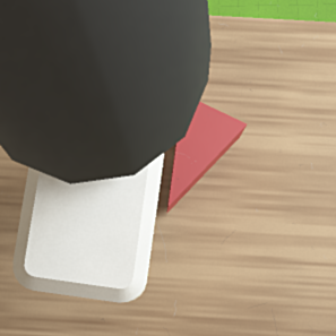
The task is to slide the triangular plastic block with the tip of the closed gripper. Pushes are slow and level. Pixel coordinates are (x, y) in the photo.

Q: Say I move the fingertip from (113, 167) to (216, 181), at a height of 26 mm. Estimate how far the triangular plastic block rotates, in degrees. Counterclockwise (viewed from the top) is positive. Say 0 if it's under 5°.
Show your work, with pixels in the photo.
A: In the photo, it goes mostly right.
The center of mass is at (197, 147).
The push's line passes below the center of mass.
Pushing right, below the center of mass, turns it counterclockwise.
Answer: 58
